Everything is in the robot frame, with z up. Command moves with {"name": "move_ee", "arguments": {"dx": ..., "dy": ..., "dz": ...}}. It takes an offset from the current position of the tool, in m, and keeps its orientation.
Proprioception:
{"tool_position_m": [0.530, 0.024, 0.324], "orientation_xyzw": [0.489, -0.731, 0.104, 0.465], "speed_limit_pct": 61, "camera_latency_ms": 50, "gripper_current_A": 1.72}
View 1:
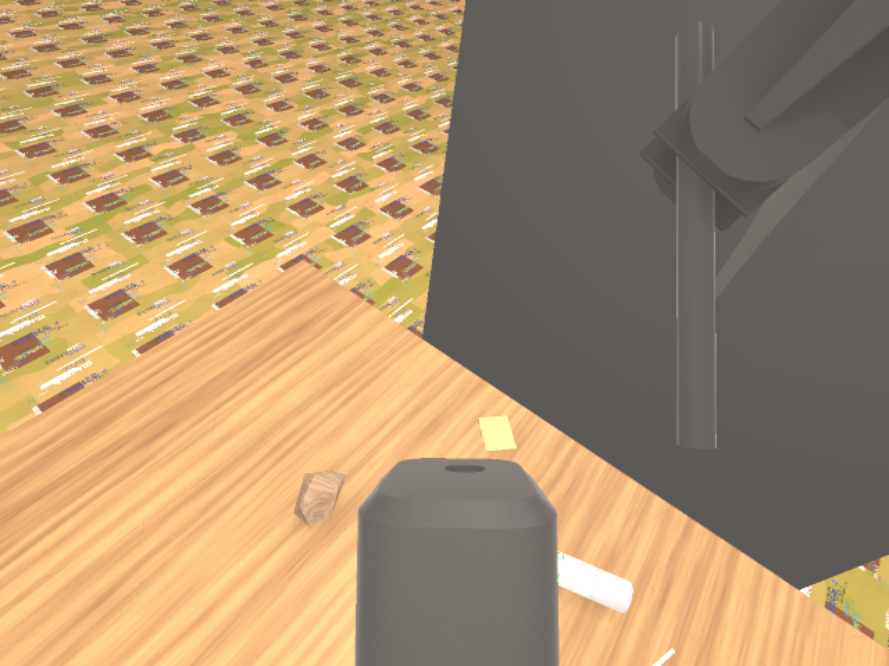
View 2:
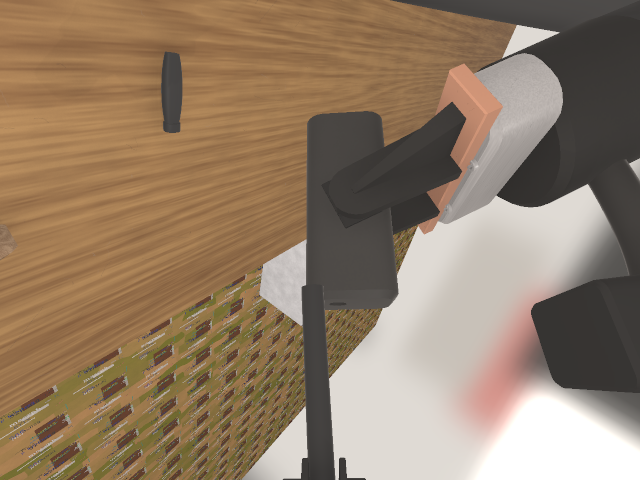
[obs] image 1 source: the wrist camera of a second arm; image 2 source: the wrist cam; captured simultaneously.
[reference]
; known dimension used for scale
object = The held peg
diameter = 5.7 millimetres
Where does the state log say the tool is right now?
[0.530, 0.024, 0.324]
